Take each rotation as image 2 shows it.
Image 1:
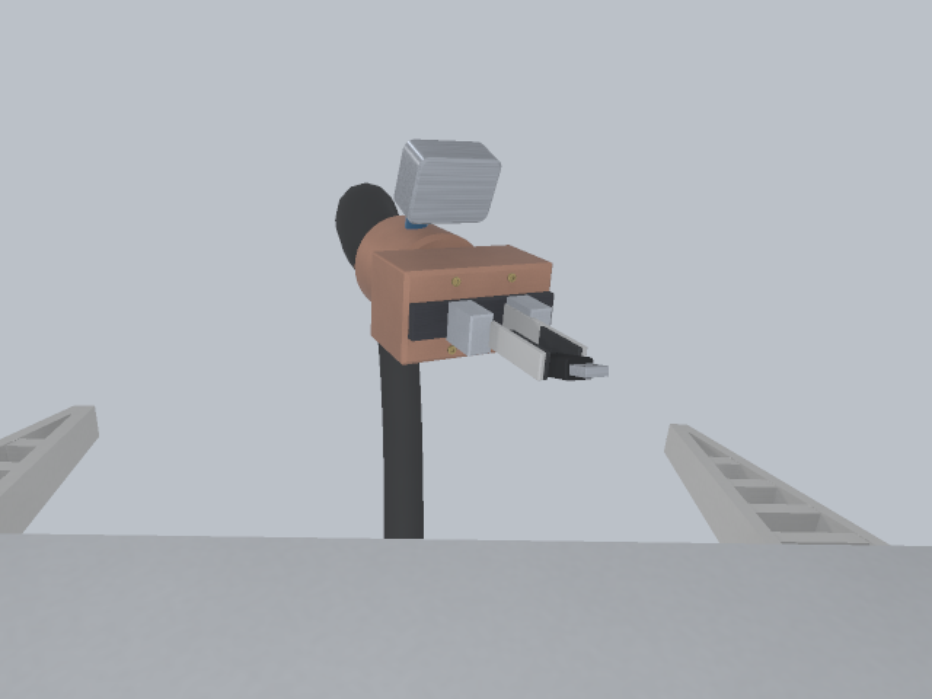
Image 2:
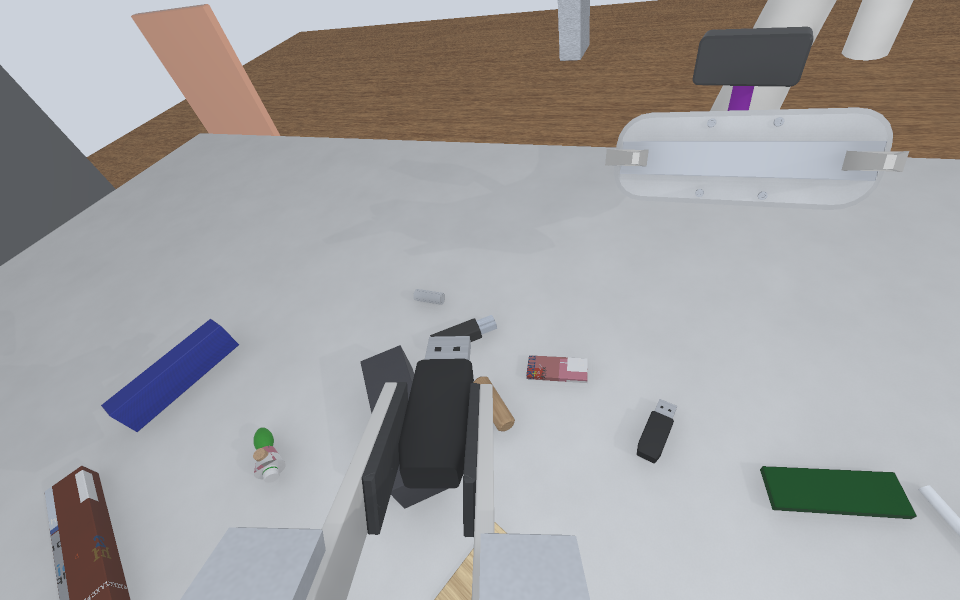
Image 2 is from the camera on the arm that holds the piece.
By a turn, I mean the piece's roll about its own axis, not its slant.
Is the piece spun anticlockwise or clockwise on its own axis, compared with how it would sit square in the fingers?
Anticlockwise
